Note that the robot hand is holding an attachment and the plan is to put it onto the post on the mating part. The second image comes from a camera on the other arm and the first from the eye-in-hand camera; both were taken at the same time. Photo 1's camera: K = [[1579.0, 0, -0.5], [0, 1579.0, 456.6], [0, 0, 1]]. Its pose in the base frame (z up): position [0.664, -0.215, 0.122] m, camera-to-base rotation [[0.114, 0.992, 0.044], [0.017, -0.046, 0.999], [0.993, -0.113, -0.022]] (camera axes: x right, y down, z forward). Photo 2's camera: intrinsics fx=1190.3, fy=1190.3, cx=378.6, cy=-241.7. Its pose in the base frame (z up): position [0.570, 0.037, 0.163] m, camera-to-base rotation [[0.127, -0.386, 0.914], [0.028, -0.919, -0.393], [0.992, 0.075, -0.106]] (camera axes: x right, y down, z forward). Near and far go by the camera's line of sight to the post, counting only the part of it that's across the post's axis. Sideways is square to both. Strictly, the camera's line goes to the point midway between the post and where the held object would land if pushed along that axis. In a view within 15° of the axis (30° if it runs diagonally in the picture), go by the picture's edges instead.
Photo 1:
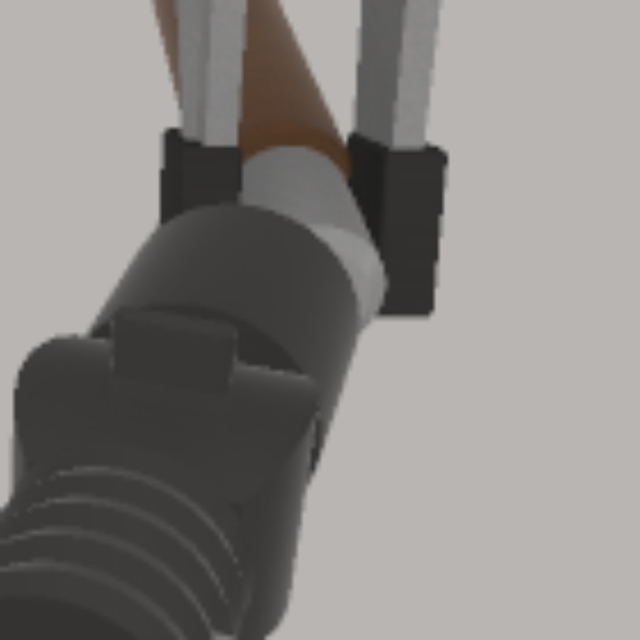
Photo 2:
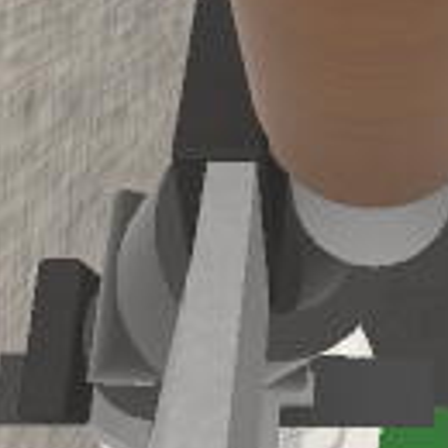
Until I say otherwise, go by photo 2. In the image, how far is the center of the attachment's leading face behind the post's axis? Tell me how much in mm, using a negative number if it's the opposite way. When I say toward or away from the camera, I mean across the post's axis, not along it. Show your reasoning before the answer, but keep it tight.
Photo 2: leading end at [279, 223], post at [373, 186]
Photo 1: leading end at [239, 313], post at [317, 299]
Let g be the gap along the axis, d the offset away from photo 2's camera, and s the offset to the right in photo 2
s ≈ -9.5 mm
In photo 2 it looks 3.5 mm out along the axis: 0.28 g - 0.95 d - 0.14 s = 3.5
In photo 1 it looks -1.3 mm out along the axis: 0.5 g + 0.74 d + 0.45 s = -1.3
Solving: g = 6.5 mm, d = -0.4 mm
Answer: -0.4
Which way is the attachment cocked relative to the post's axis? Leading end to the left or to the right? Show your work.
Leading end at [279, 223]
50 mm back along its center line: [176, 319]
If it were straight, that would be at [302, 325]
The difference has a component of 123.9 px to the left
At about 7.66 px/mm, that's 123.9 / 7.66 = 16.2 mm
Its tail end leans asin(16.2 / 50) = 19° that way, so its leading end points to the right
Answer: right
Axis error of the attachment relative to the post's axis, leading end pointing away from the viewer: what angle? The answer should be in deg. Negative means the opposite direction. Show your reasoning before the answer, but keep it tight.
Leading end at [279, 223]
50 mm back along its center line: [176, 319]
If it were straight, that would be at [302, 325]
The difference has a component of 20.1 px away from the viewer
At about 8.17 px/mm, that's 20.1 / 8.17 = 2.5 mm
Its tail end leans asin(2.5 / 50) = 3° that way, so its leading end points toward the viewer
Answer: -3
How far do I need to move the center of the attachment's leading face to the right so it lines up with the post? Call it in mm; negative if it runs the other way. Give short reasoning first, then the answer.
Leading end at [279, 223], post at [373, 186]
Gap along the axis ≈ 6.6 mm
Pushed straight on, it lands at [274, 204]
Its miss has a component of 100.3 px to the left
Scale that way ≈ 10.57 px/mm
Offset = 100.3 / 10.57 = 9.5 mm
Answer: 9.5
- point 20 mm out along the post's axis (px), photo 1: [351, 397]
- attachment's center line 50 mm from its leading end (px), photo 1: [104, 601]
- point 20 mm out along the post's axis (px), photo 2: [373, 240]
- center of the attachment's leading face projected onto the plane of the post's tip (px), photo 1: [231, 284]
